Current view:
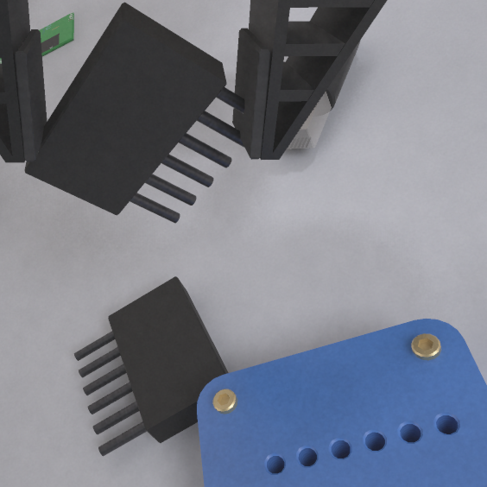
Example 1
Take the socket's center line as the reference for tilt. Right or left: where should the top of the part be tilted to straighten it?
right
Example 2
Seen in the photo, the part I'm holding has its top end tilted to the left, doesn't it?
Yes
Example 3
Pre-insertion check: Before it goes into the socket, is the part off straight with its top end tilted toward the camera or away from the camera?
Its top end is tilted 8° away from the camera.
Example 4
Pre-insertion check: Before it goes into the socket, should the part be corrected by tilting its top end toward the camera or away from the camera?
Its top end should be tilted 8° toward the camera.
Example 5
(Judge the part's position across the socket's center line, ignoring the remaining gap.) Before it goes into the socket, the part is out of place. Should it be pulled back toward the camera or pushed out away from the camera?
Pulled back
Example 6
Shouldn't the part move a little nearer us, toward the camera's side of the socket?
Yes
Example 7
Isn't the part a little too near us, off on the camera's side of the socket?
No
